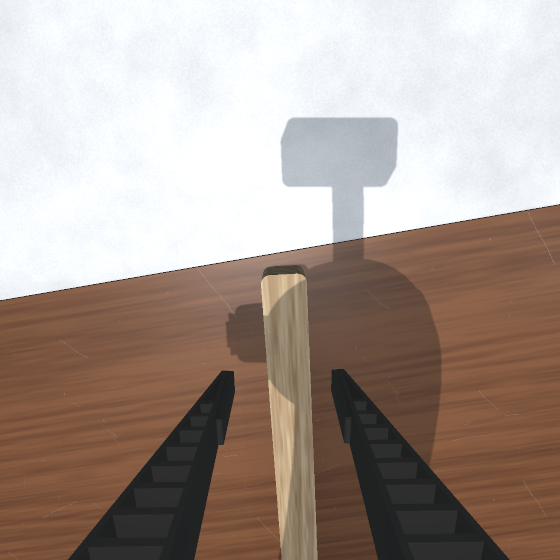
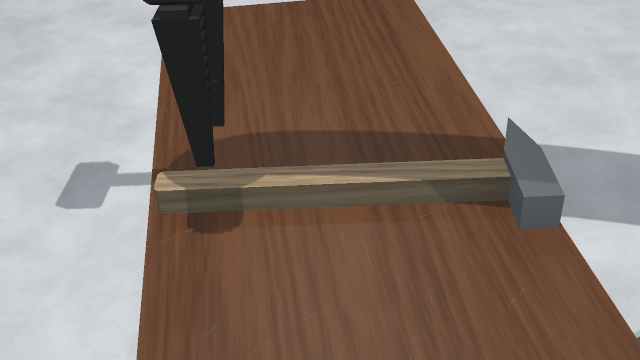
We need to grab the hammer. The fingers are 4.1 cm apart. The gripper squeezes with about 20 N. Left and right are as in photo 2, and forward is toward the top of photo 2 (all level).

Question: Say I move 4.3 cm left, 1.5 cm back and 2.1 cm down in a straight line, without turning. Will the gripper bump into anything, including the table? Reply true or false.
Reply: false
